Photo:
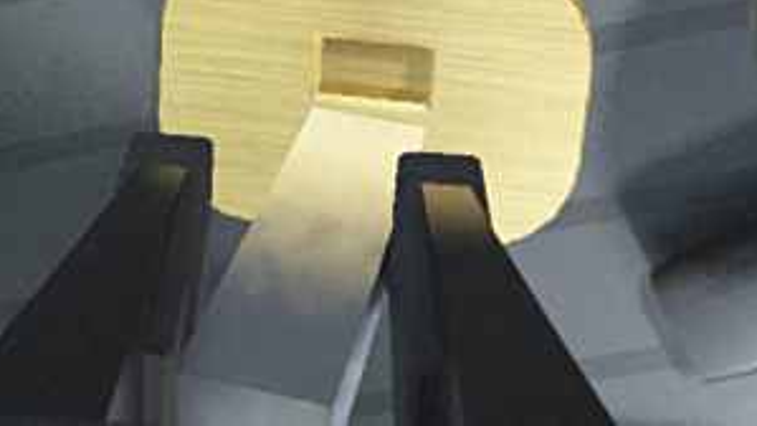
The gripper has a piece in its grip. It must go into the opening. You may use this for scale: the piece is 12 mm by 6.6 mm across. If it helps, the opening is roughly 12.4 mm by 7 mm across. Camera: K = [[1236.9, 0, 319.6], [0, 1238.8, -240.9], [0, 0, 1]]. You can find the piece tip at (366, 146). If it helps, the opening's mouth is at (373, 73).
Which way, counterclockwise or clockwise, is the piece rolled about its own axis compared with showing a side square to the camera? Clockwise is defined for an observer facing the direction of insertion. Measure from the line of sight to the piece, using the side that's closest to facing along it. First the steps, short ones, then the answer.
Across its tip, its midline runs from (311, 135) to (422, 156)
Square to the camera, that would run from (314, 122) to (418, 170)
So it's rolled about 16° counterclockwise
Answer: Counterclockwise
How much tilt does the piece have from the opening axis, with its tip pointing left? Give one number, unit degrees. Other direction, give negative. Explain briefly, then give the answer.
Tip at (366, 146)
30 mm back along its center line: (293, 321)
If it were straight, that would be at (341, 337)
The difference has a component of 49.4 px left
At about 12.18 px/mm, that's 49.4 / 12.18 = 4.1 mm
Its rear end leans asin(4.1 / 30) = 8° that way, so its tip points right
Answer: -8
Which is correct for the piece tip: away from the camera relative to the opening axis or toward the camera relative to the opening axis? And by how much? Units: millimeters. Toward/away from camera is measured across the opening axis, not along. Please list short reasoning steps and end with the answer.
Tip at (366, 146), opening at (373, 73)
Gap along the axis ≈ 10.0 mm
Pushed straight in, it lands at (372, 100)
Its miss has a component of 26.5 px away from the camera
Scale that way ≈ 8.08 px/mm
Offset = 26.5 / 8.08 = 3.3 mm
Answer: Away, 3.3 mm
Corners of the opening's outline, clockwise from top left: (320, 39), (430, 50), (425, 107), (316, 95)
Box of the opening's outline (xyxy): [316, 39, 430, 107]
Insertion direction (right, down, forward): [0.10, -0.22, 0.97]
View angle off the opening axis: 27 degrees
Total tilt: 8 degrees
